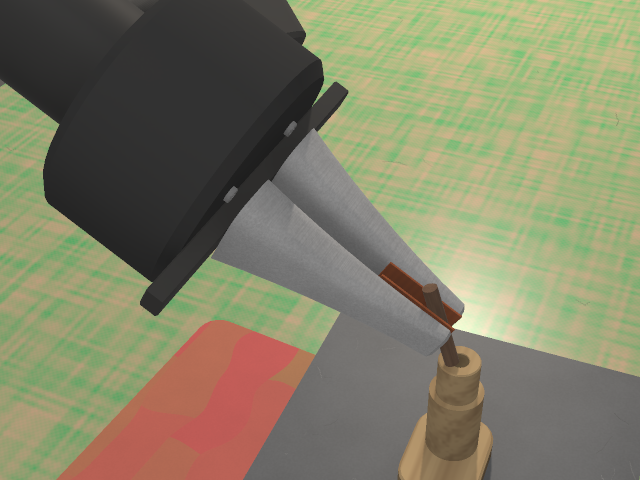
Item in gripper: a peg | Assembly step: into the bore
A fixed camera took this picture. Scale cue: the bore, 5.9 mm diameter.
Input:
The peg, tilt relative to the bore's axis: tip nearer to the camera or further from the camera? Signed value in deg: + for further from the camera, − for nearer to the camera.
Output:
-5

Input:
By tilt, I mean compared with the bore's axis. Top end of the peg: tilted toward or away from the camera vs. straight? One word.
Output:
away

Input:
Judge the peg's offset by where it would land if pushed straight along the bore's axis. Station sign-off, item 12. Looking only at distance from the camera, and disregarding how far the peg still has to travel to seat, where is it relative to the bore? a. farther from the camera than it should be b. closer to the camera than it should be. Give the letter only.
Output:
b

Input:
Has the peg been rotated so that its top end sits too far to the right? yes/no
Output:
no
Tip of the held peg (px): (451, 361)
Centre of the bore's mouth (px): (459, 360)
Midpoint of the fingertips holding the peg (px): (447, 332)
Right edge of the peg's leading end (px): (459, 361)
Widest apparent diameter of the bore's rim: 19 px
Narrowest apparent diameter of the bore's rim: 14 px
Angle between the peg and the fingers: 43°
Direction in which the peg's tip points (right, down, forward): [0.30, 0.83, 0.48]
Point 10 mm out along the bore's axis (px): (462, 336)

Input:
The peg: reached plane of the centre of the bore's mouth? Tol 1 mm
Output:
Yes
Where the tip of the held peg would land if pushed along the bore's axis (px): (451, 363)
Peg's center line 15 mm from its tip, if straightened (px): (455, 326)
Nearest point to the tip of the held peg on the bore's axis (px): (460, 358)
